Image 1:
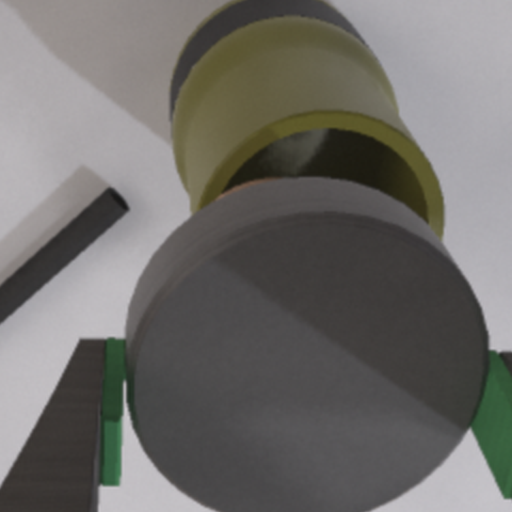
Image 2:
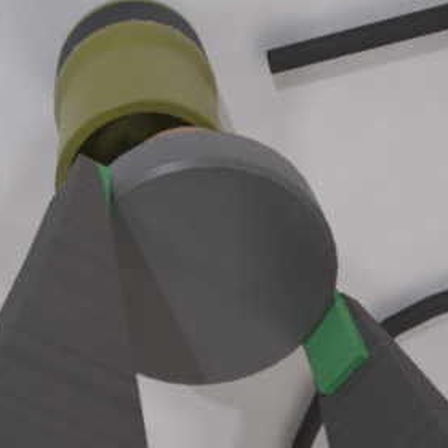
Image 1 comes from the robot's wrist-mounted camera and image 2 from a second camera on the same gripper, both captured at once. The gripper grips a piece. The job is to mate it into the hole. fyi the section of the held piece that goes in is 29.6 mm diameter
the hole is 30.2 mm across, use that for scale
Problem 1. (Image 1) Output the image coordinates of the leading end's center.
(270, 264)

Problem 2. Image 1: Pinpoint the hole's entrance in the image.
(318, 234)

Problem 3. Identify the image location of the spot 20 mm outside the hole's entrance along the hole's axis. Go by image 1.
(340, 297)

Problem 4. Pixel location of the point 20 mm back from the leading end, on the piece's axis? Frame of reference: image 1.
(290, 329)

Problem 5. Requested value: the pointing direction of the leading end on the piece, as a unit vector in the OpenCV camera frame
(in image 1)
[0.00, -0.52, 0.86]

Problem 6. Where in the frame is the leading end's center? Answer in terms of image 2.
(185, 189)

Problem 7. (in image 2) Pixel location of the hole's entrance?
(145, 186)

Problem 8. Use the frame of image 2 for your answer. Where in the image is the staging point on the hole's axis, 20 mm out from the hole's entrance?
(151, 237)

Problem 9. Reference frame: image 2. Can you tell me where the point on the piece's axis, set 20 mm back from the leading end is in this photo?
(194, 240)

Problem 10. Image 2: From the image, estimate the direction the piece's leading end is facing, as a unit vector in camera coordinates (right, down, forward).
[0.05, -0.51, 0.86]

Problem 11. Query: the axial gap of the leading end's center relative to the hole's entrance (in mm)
2 mm

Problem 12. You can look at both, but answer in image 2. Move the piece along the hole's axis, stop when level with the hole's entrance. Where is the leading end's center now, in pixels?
(185, 185)

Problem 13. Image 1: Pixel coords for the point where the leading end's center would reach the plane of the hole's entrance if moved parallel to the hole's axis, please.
(269, 259)

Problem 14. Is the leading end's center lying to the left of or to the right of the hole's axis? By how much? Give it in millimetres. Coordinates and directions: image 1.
left, 7 mm

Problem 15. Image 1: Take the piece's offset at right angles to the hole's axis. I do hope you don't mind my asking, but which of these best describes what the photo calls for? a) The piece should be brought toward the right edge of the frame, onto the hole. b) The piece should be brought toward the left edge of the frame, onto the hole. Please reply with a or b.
a

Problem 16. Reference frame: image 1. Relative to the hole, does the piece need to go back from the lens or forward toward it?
Forward toward the lens, 1 mm.

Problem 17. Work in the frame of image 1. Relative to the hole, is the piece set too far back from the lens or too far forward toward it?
Too far back from the lens, 1 mm.

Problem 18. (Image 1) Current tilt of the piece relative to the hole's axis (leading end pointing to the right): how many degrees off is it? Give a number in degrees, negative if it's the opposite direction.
-1.5

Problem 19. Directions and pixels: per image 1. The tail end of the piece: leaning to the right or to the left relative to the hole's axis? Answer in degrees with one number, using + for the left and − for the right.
-1.5

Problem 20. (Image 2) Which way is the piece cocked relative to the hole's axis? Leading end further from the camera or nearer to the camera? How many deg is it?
further, 0.8 deg
